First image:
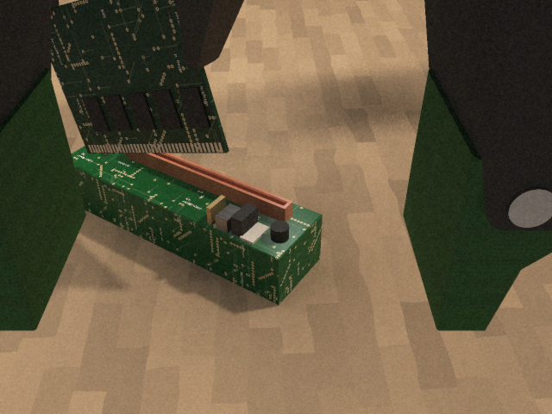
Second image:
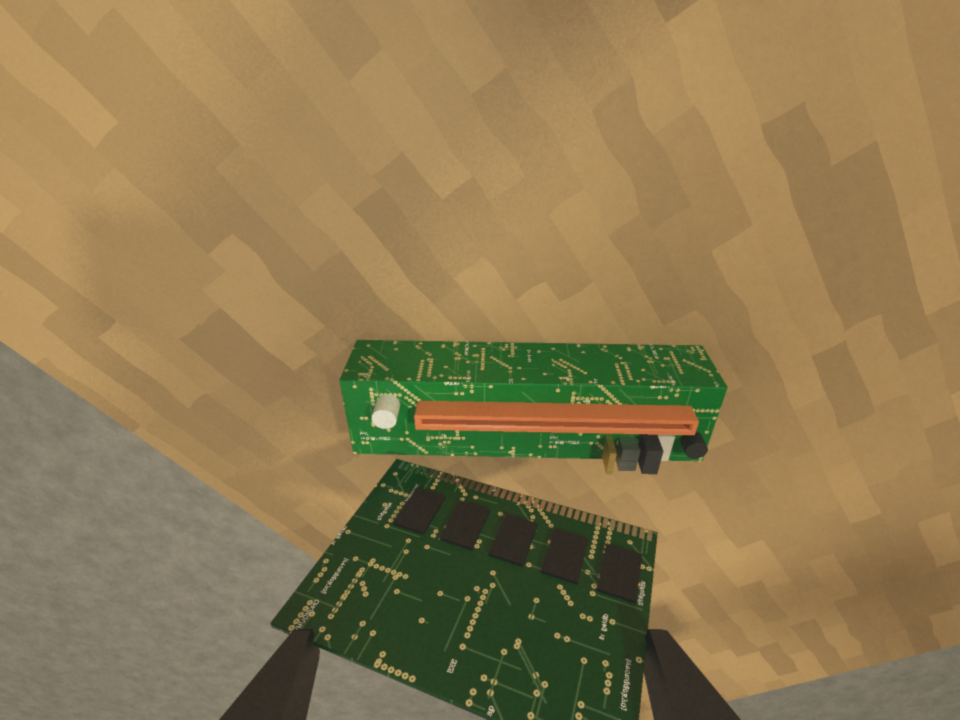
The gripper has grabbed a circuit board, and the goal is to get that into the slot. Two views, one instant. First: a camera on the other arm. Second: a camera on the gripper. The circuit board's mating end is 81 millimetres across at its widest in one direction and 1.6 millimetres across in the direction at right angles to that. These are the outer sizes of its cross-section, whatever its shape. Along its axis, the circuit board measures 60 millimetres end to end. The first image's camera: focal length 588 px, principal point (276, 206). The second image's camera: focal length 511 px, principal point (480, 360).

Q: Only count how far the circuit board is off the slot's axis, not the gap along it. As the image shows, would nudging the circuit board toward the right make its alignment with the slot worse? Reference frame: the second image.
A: No
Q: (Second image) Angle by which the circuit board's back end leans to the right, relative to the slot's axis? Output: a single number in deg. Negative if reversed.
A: -18
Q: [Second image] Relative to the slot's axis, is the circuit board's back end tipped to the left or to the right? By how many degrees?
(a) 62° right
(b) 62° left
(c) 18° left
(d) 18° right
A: c
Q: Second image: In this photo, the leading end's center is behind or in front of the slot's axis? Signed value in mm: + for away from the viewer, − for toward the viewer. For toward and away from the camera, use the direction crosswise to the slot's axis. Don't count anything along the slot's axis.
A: +14.3
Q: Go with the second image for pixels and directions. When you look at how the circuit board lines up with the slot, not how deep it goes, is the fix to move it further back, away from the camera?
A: No
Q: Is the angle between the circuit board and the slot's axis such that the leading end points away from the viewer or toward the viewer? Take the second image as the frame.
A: Away
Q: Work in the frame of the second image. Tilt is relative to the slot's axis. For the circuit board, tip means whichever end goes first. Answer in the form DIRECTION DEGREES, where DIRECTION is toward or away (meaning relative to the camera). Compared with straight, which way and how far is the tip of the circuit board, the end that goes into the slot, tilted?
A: away 6
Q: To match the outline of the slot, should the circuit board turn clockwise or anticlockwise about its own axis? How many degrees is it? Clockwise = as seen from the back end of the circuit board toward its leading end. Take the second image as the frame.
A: 0°
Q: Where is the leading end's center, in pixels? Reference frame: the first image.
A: (151, 152)
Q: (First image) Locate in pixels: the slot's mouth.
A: (202, 170)
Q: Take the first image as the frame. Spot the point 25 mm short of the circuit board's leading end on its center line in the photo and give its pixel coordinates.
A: (129, 91)
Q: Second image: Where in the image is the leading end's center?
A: (516, 493)
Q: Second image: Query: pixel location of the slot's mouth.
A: (554, 425)
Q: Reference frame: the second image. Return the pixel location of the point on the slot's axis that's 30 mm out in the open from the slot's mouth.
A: (565, 503)
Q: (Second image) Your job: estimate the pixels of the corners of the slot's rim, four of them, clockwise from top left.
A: (425, 420), (686, 425), (684, 430), (426, 425)
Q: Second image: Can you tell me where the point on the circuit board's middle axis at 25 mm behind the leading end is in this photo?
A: (488, 560)
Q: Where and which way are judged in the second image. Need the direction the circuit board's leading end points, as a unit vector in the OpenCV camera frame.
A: [0.35, -0.48, 0.80]
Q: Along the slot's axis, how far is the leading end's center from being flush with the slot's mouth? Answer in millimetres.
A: 13.3 mm
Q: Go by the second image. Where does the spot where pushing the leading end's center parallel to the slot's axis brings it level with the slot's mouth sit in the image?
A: (515, 461)
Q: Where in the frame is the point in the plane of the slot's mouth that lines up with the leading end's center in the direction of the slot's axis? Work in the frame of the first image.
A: (155, 180)
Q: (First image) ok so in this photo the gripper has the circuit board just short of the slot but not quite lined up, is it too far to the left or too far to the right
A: too far to the left
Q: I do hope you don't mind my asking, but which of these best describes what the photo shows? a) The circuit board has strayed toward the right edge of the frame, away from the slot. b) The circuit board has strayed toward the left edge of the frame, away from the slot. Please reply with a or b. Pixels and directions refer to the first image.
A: b
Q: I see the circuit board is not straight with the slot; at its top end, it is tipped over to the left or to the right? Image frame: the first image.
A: It is tipped to the left.
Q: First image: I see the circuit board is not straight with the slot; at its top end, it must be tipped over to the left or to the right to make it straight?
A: It must be tipped to the right.
